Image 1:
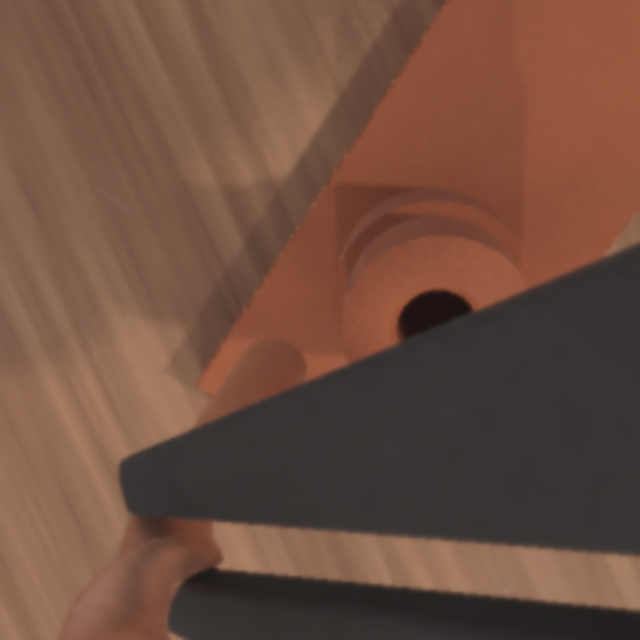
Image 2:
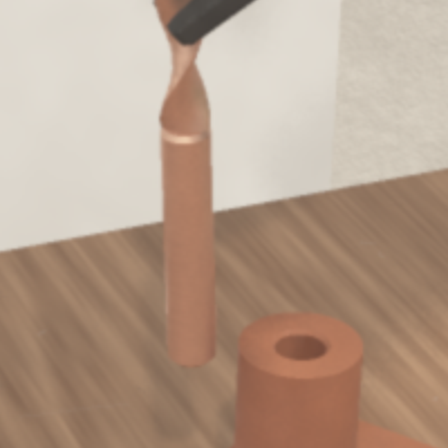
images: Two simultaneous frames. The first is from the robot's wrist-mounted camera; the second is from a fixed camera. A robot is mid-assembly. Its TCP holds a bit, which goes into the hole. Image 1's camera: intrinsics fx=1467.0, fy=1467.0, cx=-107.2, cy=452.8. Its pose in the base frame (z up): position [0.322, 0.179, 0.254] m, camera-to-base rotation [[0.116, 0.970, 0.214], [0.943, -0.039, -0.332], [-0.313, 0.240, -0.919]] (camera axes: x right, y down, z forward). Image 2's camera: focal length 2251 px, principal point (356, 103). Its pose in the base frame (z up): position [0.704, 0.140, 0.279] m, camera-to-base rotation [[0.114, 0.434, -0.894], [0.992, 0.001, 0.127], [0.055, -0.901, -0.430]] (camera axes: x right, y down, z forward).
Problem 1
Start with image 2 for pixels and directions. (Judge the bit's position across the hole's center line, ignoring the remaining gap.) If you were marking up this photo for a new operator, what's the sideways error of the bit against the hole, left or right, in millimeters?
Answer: Left, 20 mm
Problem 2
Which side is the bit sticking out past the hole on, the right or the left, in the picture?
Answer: left
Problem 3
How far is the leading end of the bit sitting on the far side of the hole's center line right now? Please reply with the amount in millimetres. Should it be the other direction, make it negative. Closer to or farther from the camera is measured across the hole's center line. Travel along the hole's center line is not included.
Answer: -6
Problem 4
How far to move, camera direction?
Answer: 6 mm away from the camera.
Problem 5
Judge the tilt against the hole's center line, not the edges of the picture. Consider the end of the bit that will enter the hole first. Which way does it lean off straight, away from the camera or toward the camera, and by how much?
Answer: Away from the camera, 2°
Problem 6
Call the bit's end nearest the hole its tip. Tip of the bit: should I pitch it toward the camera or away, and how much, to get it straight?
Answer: Toward, 2°
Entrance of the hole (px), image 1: (436, 328)
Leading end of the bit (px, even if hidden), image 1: (272, 370)
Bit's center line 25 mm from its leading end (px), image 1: (245, 419)
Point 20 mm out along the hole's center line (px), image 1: (441, 357)
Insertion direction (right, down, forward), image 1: [0.31, -0.24, 0.92]
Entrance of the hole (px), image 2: (300, 344)
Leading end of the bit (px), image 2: (192, 356)
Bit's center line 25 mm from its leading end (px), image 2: (188, 237)
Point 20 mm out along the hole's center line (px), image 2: (305, 248)
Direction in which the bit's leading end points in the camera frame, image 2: [-0.01, 0.89, 0.46]
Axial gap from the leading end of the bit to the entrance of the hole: 0 mm
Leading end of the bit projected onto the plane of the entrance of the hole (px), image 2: (192, 357)
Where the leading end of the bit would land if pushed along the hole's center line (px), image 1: (272, 369)
